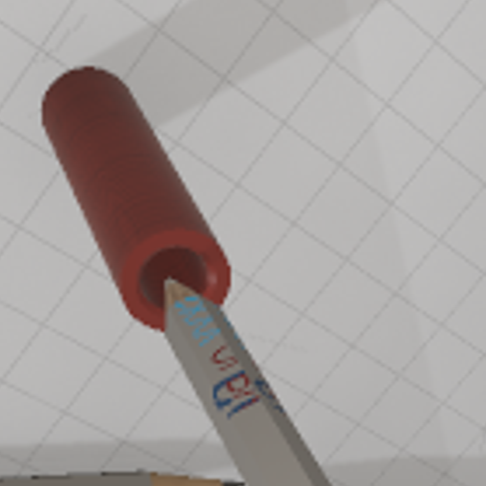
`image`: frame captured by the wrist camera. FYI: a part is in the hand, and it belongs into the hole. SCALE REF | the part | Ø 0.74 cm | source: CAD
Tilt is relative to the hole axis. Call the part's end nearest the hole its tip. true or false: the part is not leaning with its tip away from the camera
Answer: false
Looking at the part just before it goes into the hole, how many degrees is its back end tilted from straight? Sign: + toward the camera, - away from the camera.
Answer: +1.9°
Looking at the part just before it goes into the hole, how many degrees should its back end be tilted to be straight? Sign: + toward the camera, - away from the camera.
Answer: -1.9°
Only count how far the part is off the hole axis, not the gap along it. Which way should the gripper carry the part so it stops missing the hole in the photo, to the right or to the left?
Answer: It should carry it to the right.
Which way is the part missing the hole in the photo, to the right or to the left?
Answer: It's missing it to the left.
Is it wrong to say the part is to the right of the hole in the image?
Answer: Yes
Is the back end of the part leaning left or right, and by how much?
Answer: Right, 1.6°
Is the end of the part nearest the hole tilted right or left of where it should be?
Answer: left
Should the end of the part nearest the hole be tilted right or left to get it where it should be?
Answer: right
